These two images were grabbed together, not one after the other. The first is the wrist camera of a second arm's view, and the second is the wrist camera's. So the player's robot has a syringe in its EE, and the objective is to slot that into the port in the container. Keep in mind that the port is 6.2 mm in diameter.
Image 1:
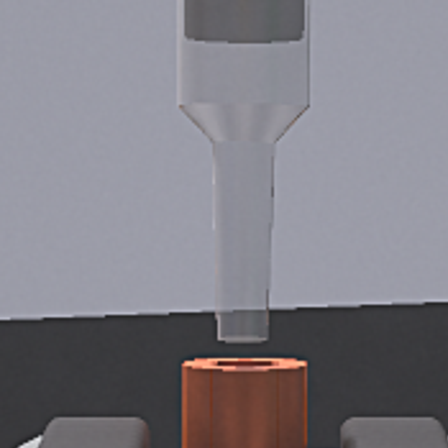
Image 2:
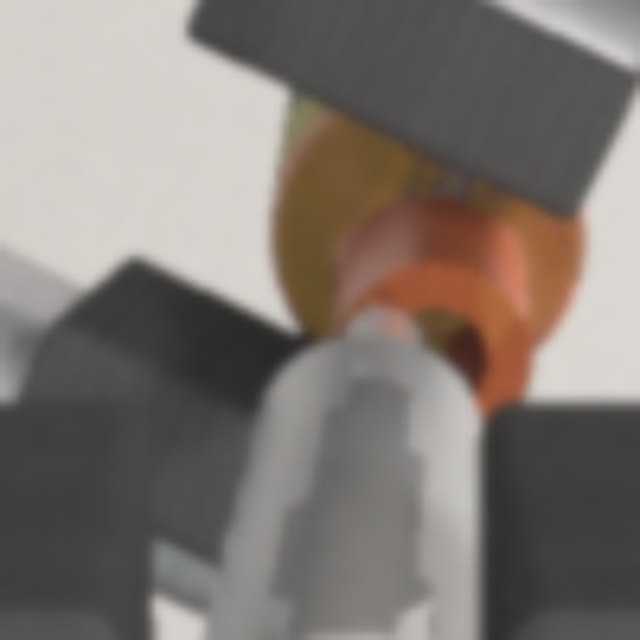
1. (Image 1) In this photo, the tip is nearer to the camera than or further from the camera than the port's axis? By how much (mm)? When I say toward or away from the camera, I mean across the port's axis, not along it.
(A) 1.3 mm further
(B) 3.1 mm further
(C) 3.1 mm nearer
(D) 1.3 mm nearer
C
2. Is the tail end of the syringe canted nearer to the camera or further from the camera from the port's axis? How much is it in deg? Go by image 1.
nearer, 2°
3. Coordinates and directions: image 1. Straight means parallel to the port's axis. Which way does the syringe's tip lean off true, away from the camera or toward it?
Away
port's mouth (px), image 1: [244, 363]
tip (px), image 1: [242, 339]
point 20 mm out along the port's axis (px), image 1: [244, 137]
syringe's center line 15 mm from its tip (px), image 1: [243, 165]
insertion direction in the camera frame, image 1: [0.00, 1.00, 0.08]
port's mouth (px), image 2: [433, 361]
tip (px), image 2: [382, 346]
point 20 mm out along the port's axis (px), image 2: [437, 465]
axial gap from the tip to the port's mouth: 2.4 mm
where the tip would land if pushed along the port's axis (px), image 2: [383, 335]
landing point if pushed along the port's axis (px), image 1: [242, 366]
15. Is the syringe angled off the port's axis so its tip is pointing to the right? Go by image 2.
yes
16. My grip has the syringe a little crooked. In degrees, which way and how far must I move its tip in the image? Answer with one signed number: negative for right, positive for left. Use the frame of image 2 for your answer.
2°
